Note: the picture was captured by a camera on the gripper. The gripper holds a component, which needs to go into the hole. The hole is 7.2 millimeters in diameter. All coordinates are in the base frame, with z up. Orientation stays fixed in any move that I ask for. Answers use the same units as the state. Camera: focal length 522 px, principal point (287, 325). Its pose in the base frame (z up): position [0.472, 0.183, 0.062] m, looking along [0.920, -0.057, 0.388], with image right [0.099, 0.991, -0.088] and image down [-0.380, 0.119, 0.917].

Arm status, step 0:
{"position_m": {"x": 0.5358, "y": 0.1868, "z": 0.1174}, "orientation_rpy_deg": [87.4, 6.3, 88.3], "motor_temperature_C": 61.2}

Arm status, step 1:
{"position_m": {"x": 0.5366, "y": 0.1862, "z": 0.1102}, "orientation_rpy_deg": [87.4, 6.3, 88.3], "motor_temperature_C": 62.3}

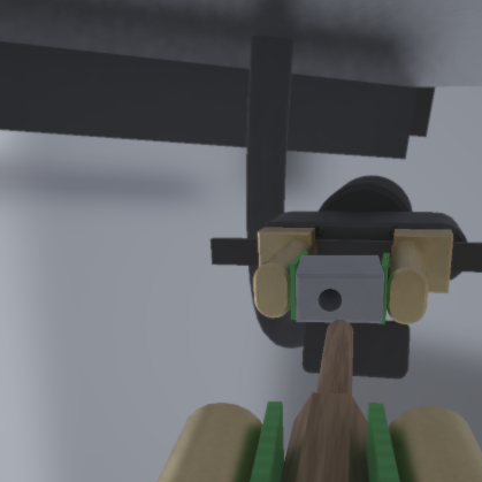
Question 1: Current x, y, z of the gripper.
{"x": 0.5366, "y": 0.1862, "z": 0.1102}

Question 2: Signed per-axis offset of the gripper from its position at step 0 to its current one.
{"x": 0.0008, "y": -0.0006, "z": -0.0072}

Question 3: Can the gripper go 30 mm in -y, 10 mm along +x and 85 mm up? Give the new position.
{"x": 0.5466, "y": 0.1562, "z": 0.1952}
